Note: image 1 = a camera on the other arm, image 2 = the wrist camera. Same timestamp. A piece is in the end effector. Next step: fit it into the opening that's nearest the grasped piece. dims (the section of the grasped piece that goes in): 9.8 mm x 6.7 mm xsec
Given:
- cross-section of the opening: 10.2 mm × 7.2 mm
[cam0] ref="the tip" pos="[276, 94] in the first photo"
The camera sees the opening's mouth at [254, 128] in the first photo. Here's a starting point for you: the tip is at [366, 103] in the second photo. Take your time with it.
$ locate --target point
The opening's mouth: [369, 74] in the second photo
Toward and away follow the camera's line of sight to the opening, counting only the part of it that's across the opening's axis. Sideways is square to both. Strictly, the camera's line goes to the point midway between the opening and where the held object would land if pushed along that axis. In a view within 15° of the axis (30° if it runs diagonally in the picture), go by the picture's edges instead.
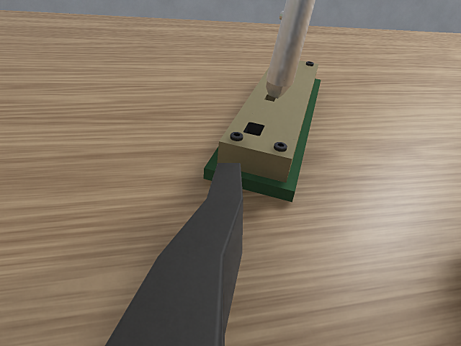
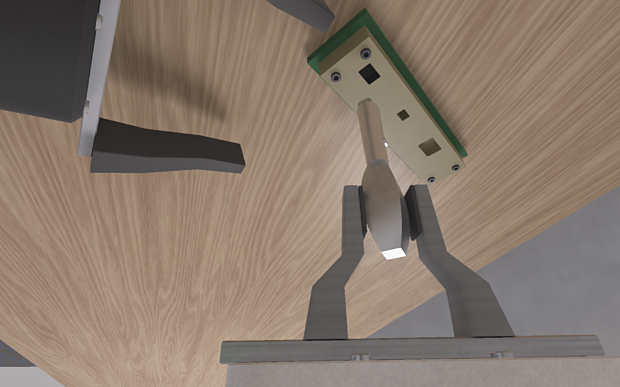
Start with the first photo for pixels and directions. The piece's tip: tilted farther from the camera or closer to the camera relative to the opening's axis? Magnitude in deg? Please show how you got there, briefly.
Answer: If it were straight, the piece would be seen about 68° from end-on
It's seen about 68° from end-on
Its rear end leans 68 - 68 = 0°
=> 0°
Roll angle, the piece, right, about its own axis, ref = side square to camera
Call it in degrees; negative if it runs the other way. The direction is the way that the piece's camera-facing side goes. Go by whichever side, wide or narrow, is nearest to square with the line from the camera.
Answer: -18
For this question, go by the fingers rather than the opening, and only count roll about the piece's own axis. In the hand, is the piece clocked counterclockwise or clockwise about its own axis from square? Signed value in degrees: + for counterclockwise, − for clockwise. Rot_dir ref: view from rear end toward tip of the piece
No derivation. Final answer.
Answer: 28
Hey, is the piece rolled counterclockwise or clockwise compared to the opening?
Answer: Clockwise
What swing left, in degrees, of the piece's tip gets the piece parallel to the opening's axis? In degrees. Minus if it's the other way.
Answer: -4
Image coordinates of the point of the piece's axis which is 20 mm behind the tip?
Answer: [289, 42]
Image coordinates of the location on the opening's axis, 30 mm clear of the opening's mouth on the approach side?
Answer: [265, 56]
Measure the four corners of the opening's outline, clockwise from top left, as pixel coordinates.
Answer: [248, 121], [265, 125], [259, 136], [242, 132]
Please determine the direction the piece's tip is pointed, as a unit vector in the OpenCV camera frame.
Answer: [-0.16, 0.79, 0.60]
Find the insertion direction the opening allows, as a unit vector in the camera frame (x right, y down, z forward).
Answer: [-0.09, 0.80, 0.59]
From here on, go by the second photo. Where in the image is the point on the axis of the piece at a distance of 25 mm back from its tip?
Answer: [373, 141]
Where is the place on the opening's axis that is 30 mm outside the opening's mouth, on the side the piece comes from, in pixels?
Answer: [381, 112]
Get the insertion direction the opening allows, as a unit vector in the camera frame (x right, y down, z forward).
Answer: [-0.07, -0.79, 0.61]
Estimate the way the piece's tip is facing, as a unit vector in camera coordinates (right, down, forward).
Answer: [-0.02, -0.82, 0.58]
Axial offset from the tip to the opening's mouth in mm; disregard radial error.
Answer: 15.7 mm
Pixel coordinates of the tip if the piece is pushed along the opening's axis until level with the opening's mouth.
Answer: [361, 84]
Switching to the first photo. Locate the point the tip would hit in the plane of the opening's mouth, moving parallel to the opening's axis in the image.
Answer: [269, 129]
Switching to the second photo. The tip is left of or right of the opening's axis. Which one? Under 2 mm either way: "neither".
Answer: Left
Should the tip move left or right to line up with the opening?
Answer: Right
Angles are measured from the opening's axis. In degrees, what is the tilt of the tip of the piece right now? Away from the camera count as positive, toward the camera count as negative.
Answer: -2°
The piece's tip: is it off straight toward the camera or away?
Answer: Toward, by 2°.
